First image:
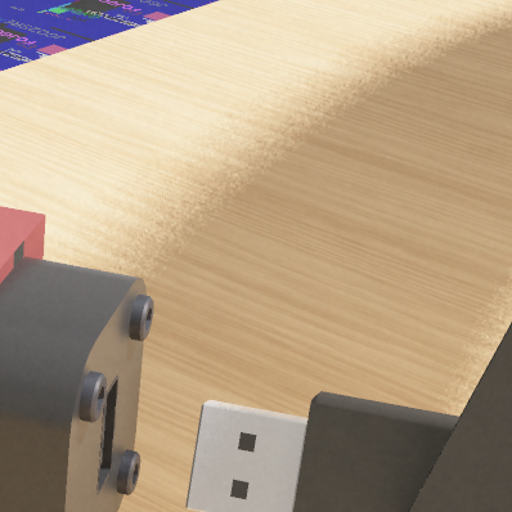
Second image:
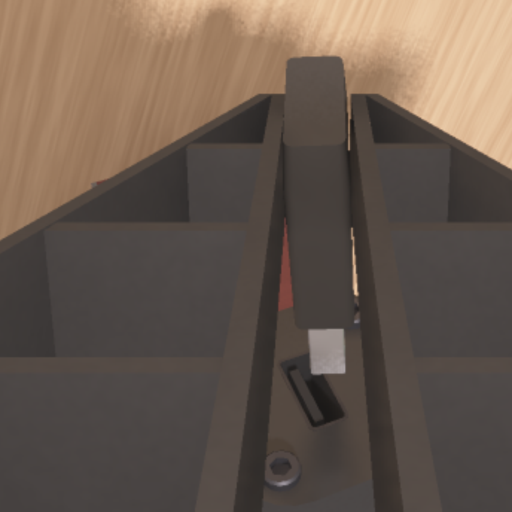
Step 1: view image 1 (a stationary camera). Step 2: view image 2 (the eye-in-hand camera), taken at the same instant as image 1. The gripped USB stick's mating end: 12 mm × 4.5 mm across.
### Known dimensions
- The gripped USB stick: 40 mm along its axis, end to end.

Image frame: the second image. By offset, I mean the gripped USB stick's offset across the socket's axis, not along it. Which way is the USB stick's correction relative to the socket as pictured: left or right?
Left
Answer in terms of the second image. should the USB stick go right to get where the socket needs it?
no
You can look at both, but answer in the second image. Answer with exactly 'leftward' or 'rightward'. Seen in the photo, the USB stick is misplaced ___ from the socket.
rightward
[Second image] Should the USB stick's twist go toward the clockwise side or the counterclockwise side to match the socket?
counterclockwise
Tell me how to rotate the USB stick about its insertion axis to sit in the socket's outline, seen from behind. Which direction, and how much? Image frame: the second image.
Counterclockwise, 23 degrees
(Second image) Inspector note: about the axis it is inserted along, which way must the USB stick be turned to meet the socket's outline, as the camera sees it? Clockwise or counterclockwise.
counterclockwise
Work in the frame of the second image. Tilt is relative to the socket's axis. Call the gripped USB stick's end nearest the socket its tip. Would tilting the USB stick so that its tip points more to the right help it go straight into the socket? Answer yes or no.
no
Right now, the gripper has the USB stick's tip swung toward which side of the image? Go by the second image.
Right
